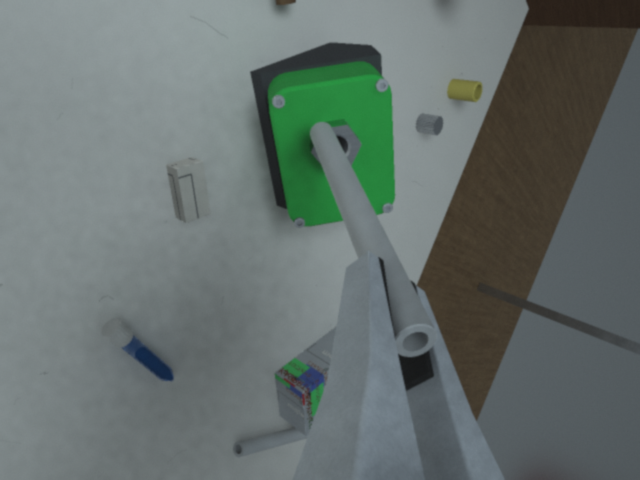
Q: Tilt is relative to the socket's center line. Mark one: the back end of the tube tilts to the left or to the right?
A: right
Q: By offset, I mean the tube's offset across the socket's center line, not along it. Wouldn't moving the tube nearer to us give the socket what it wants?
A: No
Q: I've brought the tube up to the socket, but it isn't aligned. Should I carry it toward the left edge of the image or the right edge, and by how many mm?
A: The right edge, 4 mm
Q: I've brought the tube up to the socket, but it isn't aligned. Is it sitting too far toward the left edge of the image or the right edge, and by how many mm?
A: The left edge, 4 mm
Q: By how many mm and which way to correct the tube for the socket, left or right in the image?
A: 4 mm right
